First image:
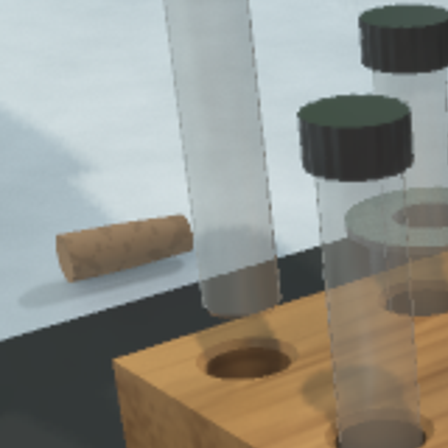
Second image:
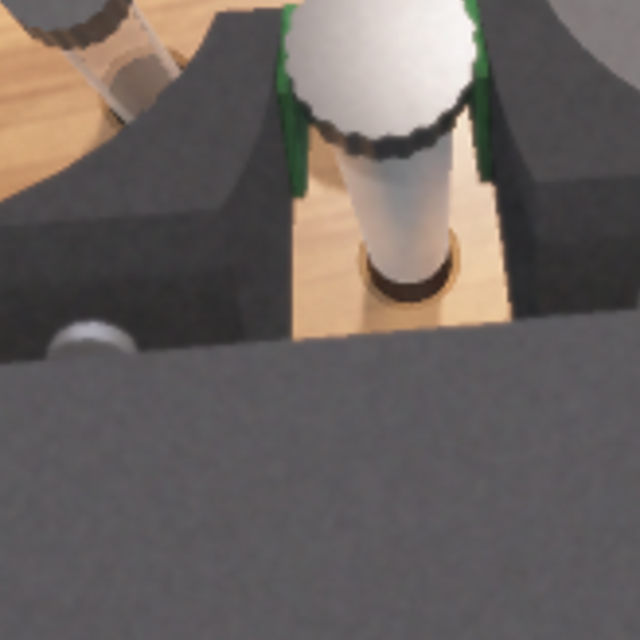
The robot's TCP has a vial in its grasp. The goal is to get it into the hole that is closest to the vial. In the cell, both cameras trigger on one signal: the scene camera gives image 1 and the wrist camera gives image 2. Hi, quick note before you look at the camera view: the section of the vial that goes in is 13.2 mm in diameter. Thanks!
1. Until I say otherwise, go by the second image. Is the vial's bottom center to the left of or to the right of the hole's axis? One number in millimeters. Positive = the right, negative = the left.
0.0
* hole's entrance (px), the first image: (247, 358)
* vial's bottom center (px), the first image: (242, 305)
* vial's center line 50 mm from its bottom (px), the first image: (208, 16)
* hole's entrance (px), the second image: (409, 258)
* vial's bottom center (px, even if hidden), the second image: (407, 243)
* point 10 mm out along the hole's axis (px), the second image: (408, 248)
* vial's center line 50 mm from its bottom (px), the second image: (397, 172)
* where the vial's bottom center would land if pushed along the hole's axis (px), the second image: (409, 254)
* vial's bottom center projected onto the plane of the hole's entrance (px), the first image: (249, 359)
